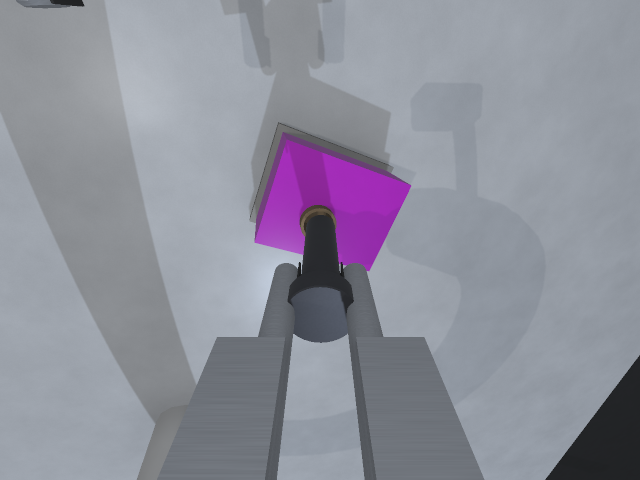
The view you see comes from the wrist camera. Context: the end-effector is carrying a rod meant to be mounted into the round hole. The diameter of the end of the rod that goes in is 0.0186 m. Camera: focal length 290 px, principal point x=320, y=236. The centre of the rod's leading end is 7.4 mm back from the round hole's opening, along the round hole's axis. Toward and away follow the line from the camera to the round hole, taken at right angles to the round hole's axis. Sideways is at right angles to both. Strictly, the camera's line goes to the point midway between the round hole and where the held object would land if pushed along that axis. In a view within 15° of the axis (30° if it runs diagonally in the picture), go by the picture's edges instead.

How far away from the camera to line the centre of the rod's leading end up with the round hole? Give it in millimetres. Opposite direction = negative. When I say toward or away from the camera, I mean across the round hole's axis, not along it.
2

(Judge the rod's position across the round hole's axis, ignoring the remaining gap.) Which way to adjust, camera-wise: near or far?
Far.

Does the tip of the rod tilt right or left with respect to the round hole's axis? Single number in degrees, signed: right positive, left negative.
10
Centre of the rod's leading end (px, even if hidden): x=320, y=227
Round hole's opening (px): x=318, y=225
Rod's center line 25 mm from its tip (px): x=320, y=245
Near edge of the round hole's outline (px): x=313, y=212
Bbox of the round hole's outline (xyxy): [303, 211, 333, 239]
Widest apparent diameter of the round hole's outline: 31 px
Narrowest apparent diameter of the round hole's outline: 28 px
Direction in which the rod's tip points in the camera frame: [0.00, -0.45, 0.89]
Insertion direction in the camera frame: [-0.17, -0.42, 0.89]
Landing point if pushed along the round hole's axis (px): x=318, y=222
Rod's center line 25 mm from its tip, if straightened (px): x=328, y=244
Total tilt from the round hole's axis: 10 degrees
